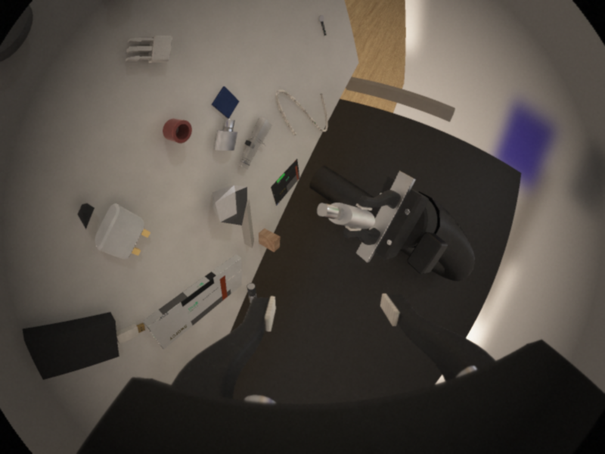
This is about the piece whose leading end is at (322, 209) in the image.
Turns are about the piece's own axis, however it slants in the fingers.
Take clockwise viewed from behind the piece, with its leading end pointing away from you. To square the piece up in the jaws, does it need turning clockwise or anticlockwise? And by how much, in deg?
20 deg anticlockwise

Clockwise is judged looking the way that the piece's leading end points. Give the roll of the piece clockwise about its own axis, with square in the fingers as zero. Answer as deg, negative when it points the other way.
20
